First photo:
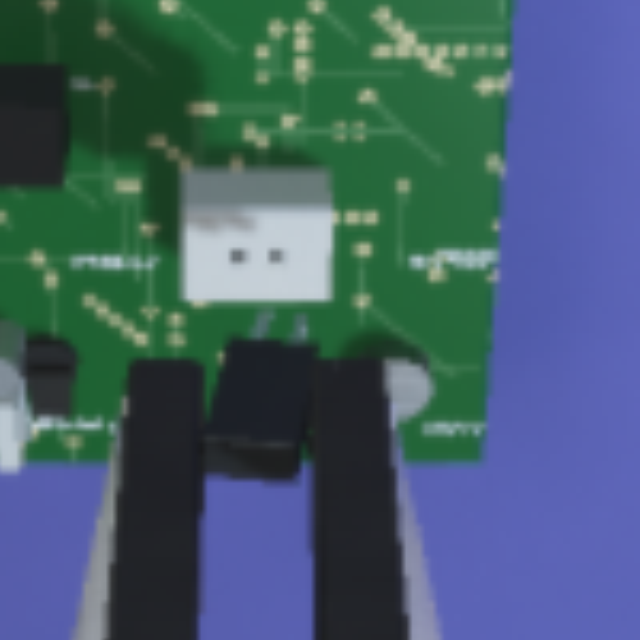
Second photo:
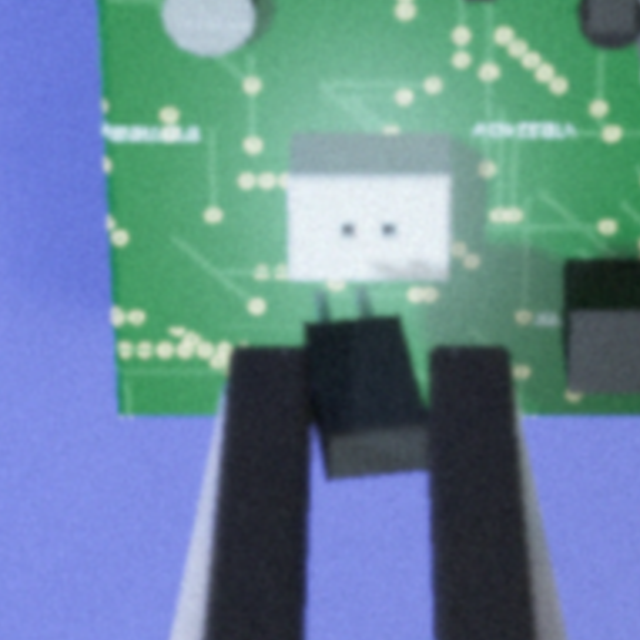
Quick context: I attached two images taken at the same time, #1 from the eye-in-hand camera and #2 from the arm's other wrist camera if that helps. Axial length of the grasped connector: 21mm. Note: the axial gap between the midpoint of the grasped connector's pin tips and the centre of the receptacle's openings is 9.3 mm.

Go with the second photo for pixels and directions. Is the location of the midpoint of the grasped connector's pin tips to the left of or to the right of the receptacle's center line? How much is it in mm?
2.5 mm left
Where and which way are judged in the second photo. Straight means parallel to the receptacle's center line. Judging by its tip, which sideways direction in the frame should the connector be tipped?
Right
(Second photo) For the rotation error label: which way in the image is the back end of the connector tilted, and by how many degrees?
Right, 9°
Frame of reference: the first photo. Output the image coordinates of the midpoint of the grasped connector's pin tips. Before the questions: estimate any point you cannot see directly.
(283, 315)
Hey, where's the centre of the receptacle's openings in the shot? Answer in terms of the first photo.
(256, 258)
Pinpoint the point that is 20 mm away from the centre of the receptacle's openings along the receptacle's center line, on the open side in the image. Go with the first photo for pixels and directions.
(256, 385)
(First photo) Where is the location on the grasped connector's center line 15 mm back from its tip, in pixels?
(259, 417)
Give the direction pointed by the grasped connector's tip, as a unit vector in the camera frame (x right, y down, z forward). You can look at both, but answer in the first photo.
[0.15, -0.38, 0.91]
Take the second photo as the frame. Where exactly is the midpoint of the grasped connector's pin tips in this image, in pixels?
(340, 292)
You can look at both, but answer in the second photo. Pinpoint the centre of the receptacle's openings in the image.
(369, 230)
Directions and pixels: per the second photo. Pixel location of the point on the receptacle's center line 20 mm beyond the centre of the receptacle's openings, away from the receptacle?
(369, 374)
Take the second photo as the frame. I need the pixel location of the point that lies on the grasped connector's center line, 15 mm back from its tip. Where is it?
(366, 404)
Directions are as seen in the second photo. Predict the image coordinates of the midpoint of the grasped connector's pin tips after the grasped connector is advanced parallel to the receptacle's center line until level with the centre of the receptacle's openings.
(341, 229)
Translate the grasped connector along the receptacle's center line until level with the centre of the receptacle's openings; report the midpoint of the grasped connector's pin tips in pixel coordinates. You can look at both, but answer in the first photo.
(282, 259)
